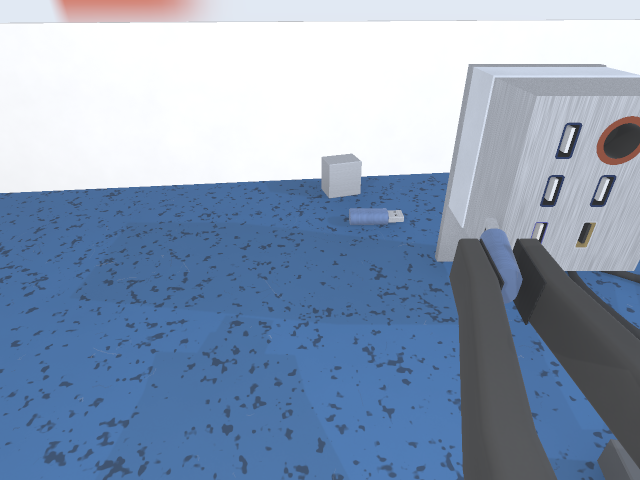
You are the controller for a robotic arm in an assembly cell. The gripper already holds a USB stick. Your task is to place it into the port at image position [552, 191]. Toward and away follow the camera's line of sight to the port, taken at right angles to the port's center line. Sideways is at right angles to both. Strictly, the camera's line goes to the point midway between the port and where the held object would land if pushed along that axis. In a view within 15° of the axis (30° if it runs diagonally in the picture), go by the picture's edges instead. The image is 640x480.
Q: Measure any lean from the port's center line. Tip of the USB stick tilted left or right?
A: Right
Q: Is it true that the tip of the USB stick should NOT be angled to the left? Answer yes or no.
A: no
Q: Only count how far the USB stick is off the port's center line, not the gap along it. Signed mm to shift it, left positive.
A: -29 mm
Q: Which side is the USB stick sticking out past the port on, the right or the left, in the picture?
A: left
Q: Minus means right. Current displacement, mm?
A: 29 mm
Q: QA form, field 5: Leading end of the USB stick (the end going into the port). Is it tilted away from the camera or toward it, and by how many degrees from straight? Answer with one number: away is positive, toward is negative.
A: 9°
